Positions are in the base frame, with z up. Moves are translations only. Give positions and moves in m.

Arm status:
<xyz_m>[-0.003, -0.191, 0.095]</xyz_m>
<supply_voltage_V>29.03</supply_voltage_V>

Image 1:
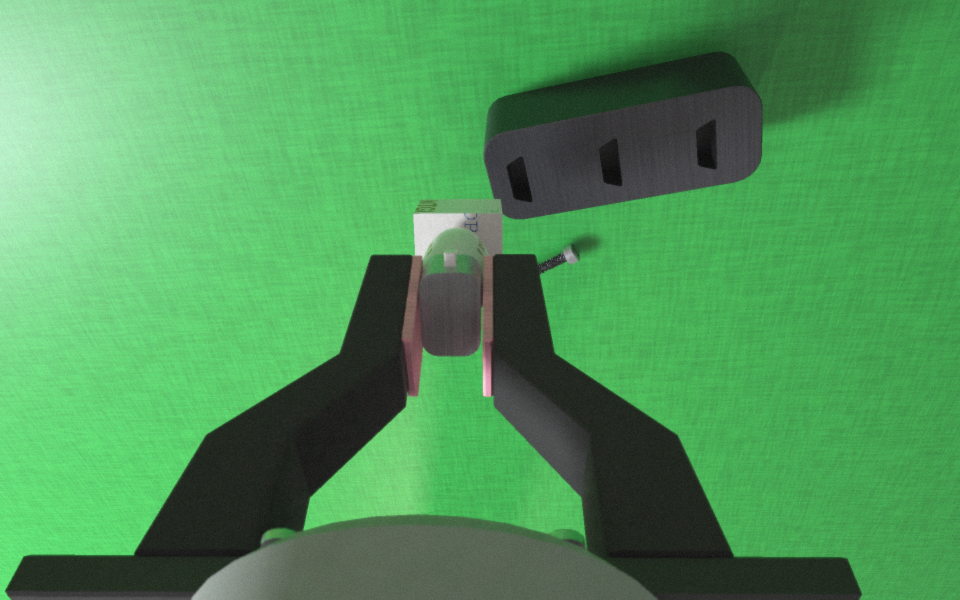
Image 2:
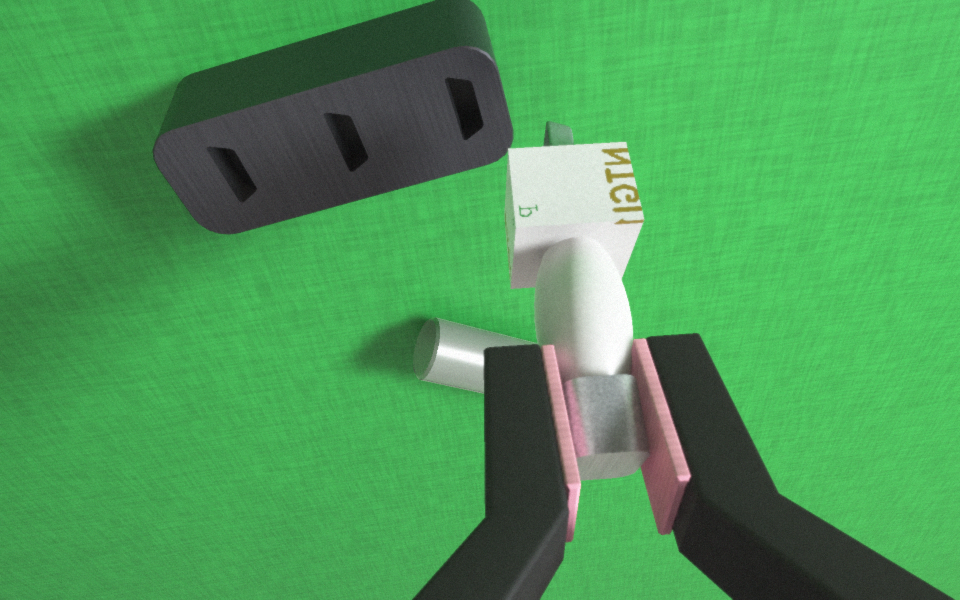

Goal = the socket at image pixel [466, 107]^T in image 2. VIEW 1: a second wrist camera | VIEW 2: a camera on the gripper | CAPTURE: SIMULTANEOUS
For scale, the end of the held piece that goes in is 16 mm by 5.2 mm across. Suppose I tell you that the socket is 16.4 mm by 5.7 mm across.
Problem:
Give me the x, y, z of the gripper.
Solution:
[-0.003, -0.191, 0.095]
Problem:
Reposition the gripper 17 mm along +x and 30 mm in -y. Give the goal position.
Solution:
[0.014, -0.221, 0.095]
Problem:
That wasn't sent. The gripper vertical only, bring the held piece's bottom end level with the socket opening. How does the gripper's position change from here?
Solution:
[0.000, 0.000, -0.023]
